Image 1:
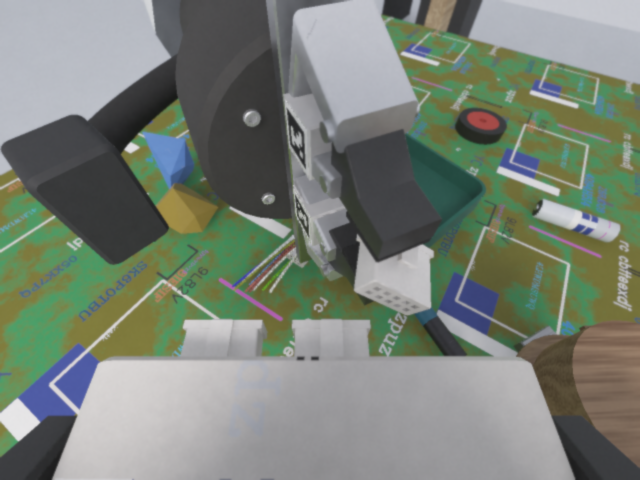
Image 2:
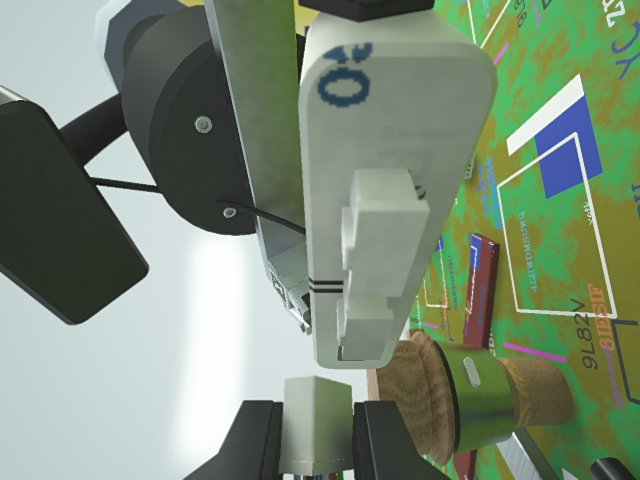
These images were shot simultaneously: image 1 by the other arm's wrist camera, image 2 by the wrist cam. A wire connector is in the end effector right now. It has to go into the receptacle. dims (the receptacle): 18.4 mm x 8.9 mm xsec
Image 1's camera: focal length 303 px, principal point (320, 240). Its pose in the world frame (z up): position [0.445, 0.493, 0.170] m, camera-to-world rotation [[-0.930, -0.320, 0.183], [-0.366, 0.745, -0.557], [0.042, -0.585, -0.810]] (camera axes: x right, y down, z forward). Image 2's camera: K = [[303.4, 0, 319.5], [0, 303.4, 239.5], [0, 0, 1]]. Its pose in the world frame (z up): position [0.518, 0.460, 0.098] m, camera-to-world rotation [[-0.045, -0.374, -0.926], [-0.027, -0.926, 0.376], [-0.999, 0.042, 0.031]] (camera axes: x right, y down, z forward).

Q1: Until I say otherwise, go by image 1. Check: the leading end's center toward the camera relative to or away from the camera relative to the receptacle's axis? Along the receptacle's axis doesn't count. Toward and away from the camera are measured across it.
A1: Toward
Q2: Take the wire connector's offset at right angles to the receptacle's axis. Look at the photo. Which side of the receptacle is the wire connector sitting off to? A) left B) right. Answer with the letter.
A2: A
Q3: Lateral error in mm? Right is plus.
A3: -9 mm
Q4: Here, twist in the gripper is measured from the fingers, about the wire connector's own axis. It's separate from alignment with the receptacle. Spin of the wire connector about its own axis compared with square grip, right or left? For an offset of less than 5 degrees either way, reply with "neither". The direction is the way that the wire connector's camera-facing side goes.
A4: Right
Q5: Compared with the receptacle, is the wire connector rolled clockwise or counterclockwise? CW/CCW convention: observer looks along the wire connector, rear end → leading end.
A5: Counterclockwise
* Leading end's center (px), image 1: (392, 299)
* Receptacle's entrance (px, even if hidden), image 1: (442, 367)
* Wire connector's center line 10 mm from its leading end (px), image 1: (394, 264)
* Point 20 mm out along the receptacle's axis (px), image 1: (425, 292)
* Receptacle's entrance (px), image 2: (353, 348)
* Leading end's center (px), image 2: (320, 381)
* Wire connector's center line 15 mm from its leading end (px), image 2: (319, 457)
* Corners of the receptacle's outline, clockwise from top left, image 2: (339, 334), (371, 334), (364, 361), (337, 361)
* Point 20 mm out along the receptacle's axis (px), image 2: (358, 424)
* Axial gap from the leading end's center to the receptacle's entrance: 14 mm
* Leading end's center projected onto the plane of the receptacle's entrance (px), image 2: (320, 329)
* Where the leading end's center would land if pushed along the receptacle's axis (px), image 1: (400, 357)
